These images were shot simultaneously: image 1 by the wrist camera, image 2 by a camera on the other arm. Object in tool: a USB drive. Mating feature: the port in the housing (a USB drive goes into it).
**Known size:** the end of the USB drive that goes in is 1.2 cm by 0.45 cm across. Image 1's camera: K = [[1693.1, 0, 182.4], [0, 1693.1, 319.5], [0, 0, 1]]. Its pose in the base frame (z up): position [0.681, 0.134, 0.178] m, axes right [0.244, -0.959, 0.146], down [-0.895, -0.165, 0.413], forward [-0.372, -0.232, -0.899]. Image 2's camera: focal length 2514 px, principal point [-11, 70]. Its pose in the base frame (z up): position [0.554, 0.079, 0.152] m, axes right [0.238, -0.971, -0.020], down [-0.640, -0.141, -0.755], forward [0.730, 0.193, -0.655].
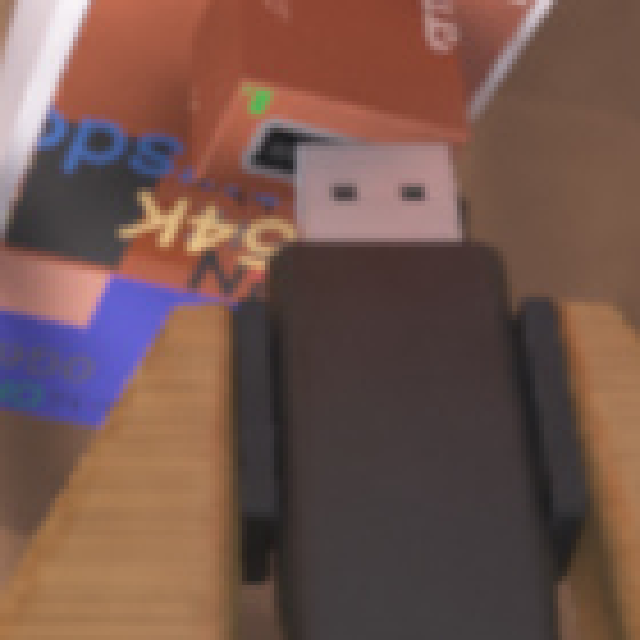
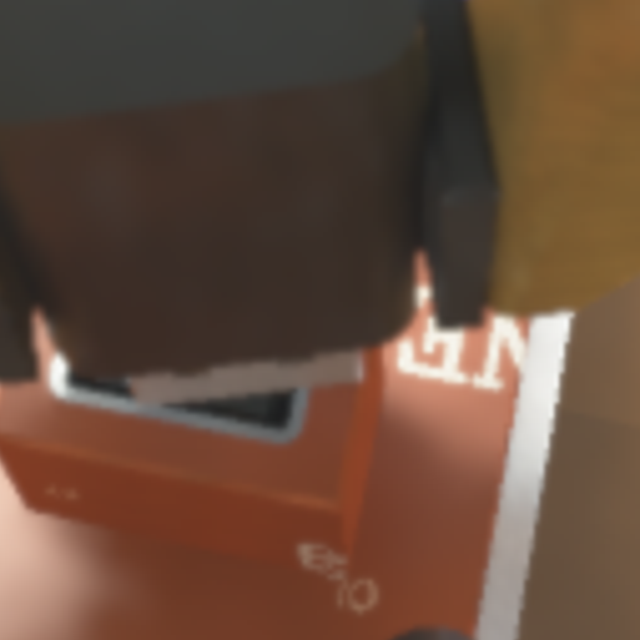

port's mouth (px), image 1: [330, 161]
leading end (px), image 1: [371, 161]
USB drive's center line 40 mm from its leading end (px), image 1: [414, 596]
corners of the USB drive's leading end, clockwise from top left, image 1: [298, 141], [449, 141], [442, 180], [295, 180]
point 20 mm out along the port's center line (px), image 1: [345, 356]
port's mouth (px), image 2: [183, 366]
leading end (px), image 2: [243, 354]
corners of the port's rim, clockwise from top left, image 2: [81, 302], [305, 345], [287, 432], [61, 386]
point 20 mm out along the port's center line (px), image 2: [150, 246]
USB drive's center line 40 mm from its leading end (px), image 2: [188, 65]
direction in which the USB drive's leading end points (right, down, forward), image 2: [0.15, 0.38, 0.91]
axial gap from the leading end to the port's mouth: 0.0 cm
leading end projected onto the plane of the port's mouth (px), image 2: [243, 355]
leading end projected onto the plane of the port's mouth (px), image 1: [371, 159]
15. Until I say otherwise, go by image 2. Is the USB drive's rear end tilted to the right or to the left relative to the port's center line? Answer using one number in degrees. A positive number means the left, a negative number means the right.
0
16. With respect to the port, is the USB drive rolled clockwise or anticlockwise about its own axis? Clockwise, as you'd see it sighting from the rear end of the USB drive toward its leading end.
anticlockwise
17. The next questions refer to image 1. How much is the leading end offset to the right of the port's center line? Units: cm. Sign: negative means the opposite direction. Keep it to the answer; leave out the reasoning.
0.3
